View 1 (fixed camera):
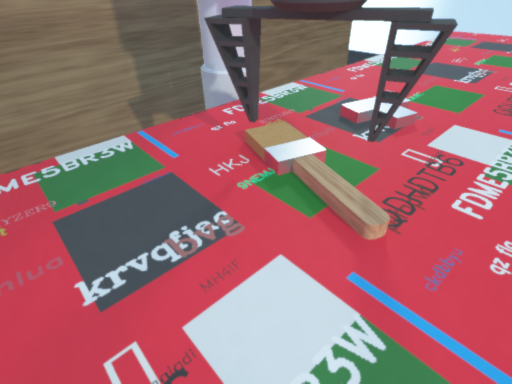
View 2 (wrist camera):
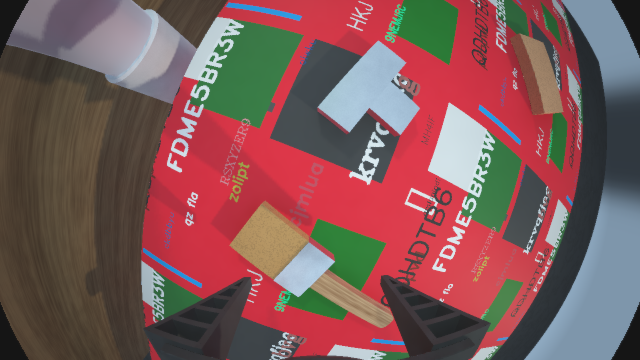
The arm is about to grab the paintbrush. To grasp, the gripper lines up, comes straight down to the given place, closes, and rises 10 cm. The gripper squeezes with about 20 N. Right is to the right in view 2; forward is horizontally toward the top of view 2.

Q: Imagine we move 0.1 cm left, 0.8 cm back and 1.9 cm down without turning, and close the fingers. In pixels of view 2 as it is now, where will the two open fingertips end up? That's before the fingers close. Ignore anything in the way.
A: (257, 277) and (371, 276)

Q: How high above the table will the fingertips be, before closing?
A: 1.3 cm

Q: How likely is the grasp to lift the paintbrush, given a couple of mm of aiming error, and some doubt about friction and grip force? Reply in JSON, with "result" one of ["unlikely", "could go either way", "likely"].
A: {"result": "could go either way"}

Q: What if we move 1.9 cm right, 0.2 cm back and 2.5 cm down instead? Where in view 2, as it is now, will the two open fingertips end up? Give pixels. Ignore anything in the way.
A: (282, 269) and (393, 265)

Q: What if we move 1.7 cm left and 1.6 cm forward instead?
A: (226, 260) and (359, 261)

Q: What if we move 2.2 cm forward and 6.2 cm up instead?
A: (210, 310) and (423, 307)
